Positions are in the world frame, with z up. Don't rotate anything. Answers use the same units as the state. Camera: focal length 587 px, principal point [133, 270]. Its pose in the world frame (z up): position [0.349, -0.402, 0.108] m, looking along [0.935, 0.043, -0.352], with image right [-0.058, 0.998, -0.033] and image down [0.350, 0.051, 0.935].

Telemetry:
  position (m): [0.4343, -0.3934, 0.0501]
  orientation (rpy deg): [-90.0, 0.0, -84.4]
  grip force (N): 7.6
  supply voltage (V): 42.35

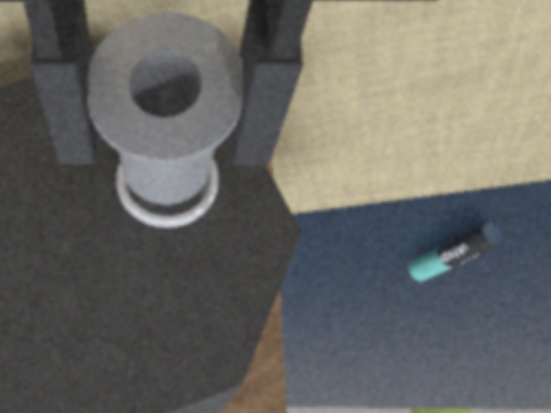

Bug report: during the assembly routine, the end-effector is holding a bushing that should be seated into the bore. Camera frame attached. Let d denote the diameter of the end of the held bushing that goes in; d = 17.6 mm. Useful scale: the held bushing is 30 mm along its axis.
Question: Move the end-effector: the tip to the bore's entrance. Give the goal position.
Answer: [0.4455, -0.3920, 0.0470]
